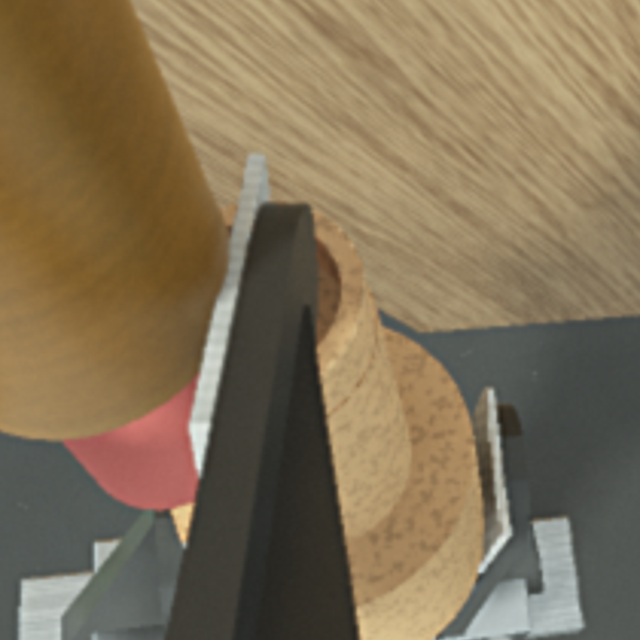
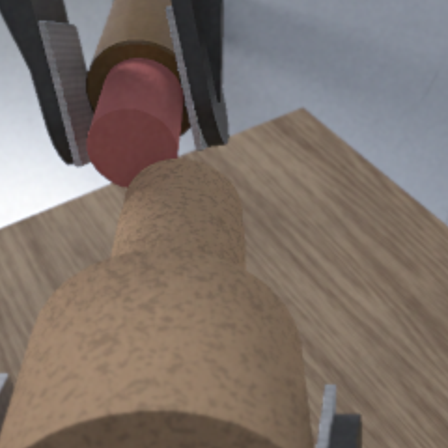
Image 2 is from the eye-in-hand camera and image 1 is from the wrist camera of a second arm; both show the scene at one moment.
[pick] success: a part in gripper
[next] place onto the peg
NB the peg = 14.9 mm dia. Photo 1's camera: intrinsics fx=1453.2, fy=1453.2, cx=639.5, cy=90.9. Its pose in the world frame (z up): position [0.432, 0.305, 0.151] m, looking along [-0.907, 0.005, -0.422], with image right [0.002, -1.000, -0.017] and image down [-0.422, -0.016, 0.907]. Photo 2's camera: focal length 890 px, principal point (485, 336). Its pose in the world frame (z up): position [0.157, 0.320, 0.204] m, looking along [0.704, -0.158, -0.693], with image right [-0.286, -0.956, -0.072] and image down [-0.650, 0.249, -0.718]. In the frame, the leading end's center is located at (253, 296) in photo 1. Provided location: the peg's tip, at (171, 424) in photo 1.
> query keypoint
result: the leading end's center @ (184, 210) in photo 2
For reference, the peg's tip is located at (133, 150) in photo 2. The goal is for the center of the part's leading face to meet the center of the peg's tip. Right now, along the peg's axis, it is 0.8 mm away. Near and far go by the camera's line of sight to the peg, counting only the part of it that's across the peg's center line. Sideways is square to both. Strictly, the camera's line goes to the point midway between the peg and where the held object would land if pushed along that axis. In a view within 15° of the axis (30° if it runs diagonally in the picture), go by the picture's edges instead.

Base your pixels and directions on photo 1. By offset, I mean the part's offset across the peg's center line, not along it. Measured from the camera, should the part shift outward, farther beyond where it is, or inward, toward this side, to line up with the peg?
Inward
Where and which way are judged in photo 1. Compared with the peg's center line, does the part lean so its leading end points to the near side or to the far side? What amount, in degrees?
0°
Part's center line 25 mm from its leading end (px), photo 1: (295, 393)
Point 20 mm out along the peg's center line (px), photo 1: (217, 493)
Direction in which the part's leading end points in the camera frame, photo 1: [0.05, -0.53, -0.84]
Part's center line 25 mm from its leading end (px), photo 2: (178, 280)
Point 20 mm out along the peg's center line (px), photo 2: (122, 201)
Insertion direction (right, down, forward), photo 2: [-0.23, -0.56, 0.79]
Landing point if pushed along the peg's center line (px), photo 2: (184, 208)
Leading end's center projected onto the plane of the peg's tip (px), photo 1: (252, 293)
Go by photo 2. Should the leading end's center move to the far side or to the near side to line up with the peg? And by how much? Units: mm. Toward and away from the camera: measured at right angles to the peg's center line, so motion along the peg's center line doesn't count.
Near side, 9.5 mm
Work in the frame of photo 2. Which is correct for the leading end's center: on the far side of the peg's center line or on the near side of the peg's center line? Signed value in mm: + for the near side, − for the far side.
-9.5
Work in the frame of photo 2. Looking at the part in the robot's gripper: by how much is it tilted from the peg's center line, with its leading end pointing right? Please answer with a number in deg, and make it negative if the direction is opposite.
0
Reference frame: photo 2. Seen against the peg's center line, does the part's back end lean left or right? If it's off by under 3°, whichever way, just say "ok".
ok
